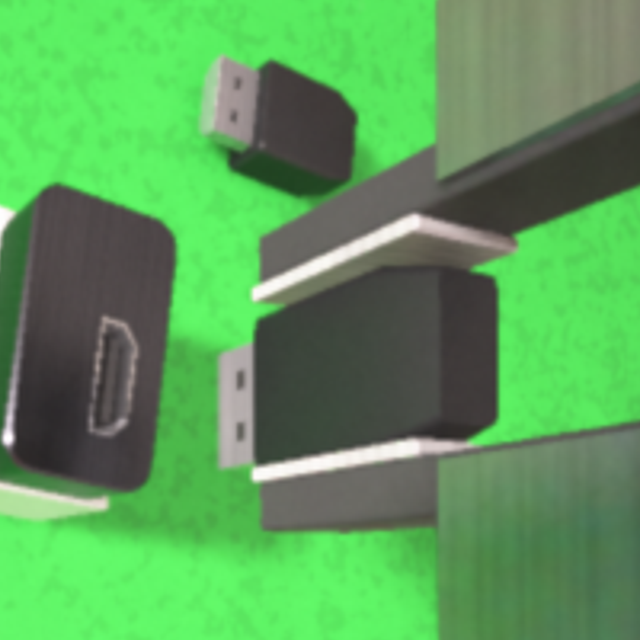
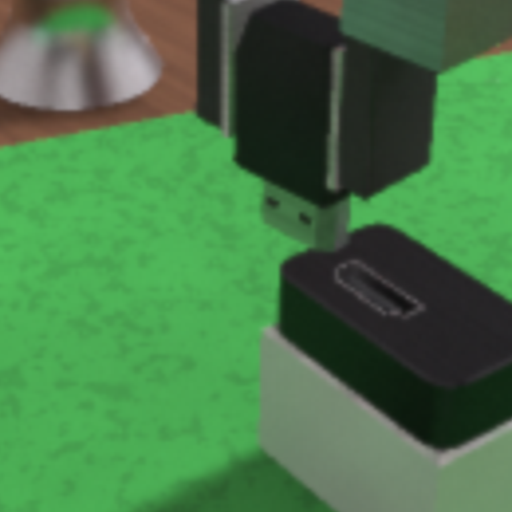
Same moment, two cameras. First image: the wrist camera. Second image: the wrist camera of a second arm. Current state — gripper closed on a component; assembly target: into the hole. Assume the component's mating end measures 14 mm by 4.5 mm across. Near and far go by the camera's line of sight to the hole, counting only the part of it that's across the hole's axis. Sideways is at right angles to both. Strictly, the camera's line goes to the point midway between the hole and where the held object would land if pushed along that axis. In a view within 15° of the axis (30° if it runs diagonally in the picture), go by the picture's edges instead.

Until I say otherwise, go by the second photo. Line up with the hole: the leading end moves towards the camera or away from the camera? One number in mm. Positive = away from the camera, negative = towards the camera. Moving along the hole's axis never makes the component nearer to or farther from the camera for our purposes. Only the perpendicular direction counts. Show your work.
The second photo: leading end at (299, 231), hole at (374, 290)
The first photo: leading end at (232, 413), hole at (113, 378)
Let g be the gap along the axis, d the offset away from the second photo's camera, and s the offset to the right in the second photo
s ≈ -10.9 mm
In the second photo it looks 7.3 mm out along the axis: 0.83 g + 0.56 d + 0.02 s = 7.3
In the first photo it looks 12.0 mm out along the axis: 0.57 g - 0.79 d - 0.23 s = 12.0
Solving: g = 11.5 mm, d = -3.7 mm
=> +3.7
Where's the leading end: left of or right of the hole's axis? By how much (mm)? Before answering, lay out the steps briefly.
Leading end at (299, 231), hole at (374, 290)
Gap along the axis ≈ 11.5 mm
Pushed straight in, it lands at (296, 300)
Its miss has a component of 77.1 px left
Scale that way ≈ 7.05 px/mm
Offset = 77.1 / 7.05 = 10.9 mm
=> 10.9 mm left
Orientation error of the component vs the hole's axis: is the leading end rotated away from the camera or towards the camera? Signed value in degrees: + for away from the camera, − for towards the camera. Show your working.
Leading end at (299, 231)
30 mm back along its center line: (306, 34)
If it were straight, that would be at (306, 34)
The difference has a component of 0.0 px towards the camera
At about 3.38 px/mm, that's 0.0 / 3.38 = 0.0 mm
Its rear end leans asin(0.0 / 30) = 0° that way
=> 0
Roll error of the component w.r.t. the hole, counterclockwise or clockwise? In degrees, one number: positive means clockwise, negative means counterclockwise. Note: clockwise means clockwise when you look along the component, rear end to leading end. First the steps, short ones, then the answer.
Across its leading end, its midline runs from (262, 212) to (337, 251)
Matched to the hole, that would run from (268, 209) to (331, 254)
So it's rolled about 8° counterclockwise
=> -8
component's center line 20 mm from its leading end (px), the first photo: (362, 377)
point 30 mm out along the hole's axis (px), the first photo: (276, 311)
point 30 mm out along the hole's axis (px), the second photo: (386, 104)
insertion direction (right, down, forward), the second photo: [-0.02, 0.86, 0.52]
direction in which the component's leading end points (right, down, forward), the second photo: [-0.02, 0.86, 0.52]
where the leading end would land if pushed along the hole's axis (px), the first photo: (175, 429)
